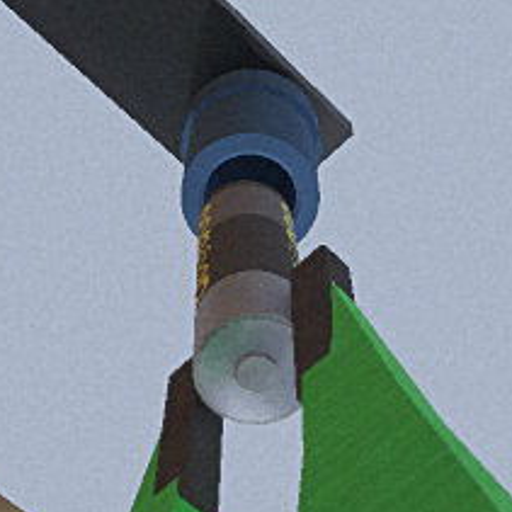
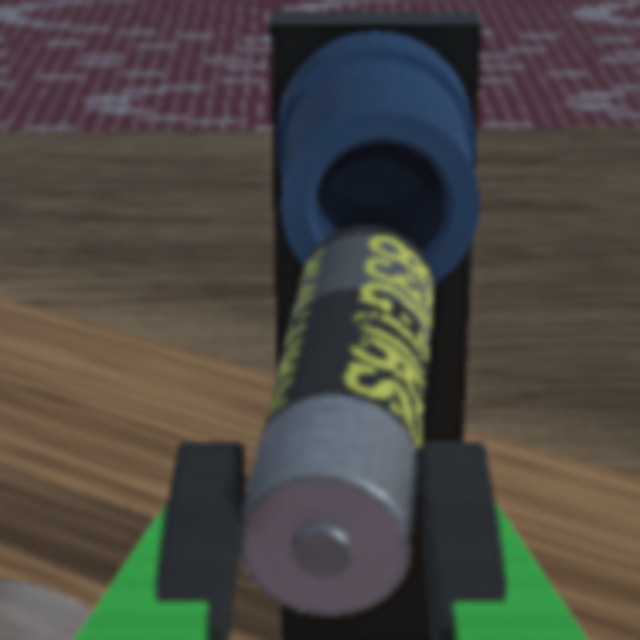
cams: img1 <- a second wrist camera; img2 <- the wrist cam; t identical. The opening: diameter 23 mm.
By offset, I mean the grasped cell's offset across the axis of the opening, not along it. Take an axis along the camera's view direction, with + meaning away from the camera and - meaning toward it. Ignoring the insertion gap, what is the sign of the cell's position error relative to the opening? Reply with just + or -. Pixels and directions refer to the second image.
+
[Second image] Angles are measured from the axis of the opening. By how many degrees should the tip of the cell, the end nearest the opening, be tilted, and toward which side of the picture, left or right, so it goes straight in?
6° to the left
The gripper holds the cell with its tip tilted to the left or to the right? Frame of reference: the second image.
The tip is tilted to the right.
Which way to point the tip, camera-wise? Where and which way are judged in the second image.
Away from the camera.
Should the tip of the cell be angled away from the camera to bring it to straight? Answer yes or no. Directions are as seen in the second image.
yes
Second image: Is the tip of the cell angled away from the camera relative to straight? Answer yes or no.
no
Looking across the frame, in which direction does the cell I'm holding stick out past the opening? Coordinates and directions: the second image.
To the left.
